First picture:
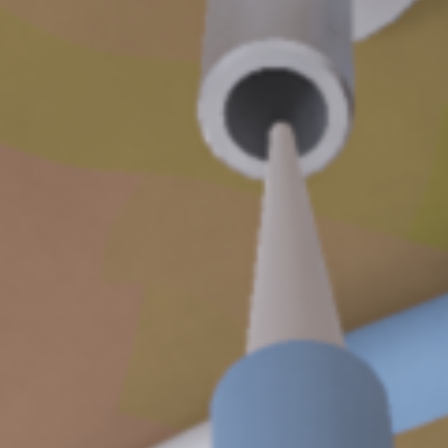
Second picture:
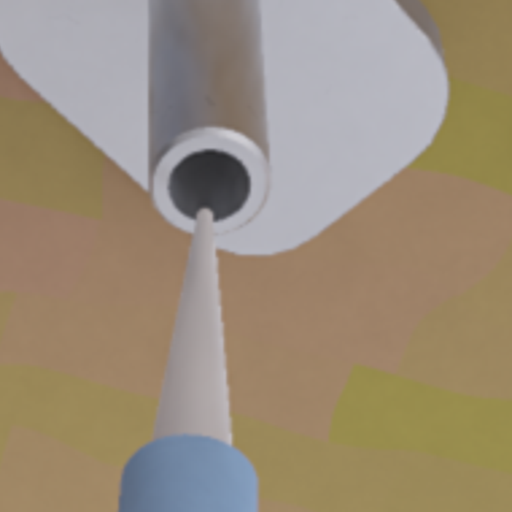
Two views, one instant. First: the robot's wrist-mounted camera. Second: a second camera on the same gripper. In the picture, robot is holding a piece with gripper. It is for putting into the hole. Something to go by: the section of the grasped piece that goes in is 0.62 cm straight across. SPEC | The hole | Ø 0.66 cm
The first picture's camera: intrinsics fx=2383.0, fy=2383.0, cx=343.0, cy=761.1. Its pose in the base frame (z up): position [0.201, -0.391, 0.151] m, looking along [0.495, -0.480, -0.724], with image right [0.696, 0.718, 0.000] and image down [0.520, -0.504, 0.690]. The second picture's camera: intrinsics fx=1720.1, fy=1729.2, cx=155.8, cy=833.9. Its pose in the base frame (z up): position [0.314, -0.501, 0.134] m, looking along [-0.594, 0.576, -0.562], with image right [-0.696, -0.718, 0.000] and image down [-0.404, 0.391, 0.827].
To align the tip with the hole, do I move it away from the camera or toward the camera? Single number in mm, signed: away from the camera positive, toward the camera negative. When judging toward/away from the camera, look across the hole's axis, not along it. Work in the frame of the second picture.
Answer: -0.5
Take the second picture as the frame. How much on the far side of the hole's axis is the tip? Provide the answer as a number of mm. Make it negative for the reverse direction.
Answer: 0.5
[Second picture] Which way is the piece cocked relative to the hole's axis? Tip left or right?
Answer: right
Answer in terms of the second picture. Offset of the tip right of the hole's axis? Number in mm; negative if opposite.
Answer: -0.4
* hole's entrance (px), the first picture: [276, 115]
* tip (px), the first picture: [281, 132]
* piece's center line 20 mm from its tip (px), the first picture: [293, 314]
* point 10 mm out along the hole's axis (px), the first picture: [272, 199]
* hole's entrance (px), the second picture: [209, 186]
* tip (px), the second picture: [204, 215]
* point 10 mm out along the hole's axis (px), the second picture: [211, 268]
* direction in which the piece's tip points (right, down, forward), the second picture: [0.05, -0.82, 0.56]
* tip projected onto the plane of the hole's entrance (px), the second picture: [204, 192]
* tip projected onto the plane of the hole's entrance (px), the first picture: [282, 108]
